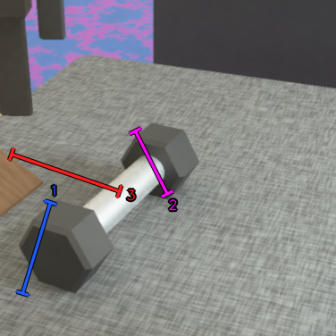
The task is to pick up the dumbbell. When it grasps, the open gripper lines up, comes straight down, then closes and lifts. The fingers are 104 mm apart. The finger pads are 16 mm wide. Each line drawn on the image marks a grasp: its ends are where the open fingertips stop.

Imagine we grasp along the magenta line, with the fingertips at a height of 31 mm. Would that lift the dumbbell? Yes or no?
No
